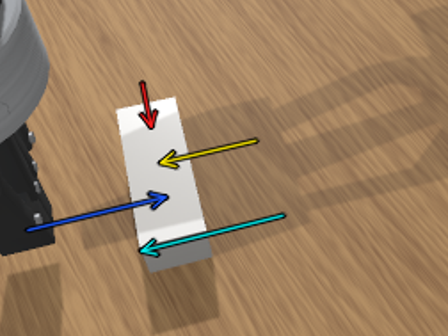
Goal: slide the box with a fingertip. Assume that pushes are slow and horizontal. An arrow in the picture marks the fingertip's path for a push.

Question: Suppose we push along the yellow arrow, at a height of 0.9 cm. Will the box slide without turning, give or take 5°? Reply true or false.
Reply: false
